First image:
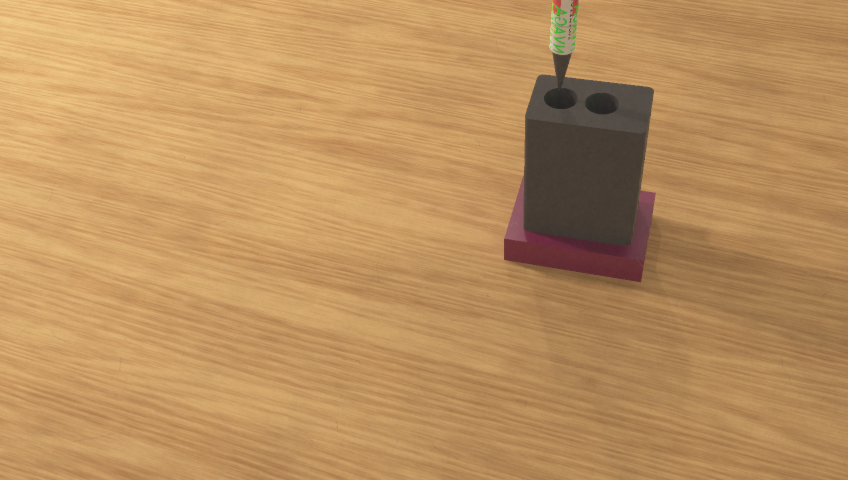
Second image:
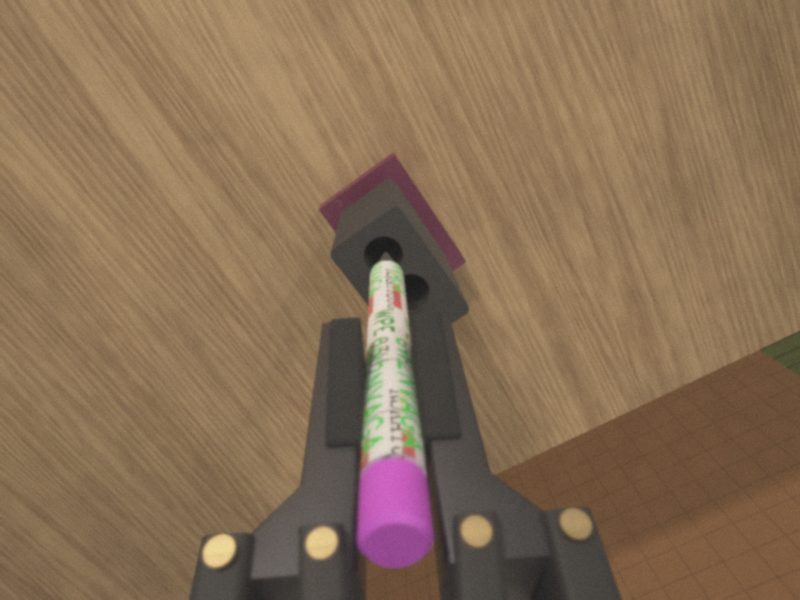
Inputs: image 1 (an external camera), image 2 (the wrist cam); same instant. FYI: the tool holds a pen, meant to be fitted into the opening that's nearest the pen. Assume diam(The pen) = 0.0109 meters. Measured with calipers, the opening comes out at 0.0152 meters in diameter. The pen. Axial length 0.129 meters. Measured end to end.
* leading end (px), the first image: [559, 90]
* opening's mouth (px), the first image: [560, 98]
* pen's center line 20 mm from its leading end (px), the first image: [561, 54]
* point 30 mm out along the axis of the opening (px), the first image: [563, 42]
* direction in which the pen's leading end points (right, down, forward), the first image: [0.05, 0.66, 0.75]
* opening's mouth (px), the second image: [383, 255]
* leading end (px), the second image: [385, 253]
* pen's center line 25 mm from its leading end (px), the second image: [386, 277]
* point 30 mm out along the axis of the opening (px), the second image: [385, 282]
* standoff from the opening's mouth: 3.0 mm
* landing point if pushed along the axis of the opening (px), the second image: [385, 250]
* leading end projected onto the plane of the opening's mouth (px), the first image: [559, 95]
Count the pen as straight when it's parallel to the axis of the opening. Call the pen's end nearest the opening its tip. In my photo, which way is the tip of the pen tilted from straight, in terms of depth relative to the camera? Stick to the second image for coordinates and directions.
Toward the camera
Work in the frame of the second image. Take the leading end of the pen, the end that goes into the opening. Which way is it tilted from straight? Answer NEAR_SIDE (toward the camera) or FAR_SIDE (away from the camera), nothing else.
NEAR_SIDE
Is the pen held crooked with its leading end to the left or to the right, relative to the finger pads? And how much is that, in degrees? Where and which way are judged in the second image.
1° right
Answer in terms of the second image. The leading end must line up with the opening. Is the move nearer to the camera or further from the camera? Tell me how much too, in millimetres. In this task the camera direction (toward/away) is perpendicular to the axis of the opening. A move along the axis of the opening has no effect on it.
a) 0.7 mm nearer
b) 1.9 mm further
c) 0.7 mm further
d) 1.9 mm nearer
b
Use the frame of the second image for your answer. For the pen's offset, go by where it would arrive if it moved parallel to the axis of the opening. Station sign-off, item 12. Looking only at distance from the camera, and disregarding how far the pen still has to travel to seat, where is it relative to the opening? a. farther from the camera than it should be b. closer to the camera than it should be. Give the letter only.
b
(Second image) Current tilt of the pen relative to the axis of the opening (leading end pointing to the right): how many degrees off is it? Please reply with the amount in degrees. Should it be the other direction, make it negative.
1
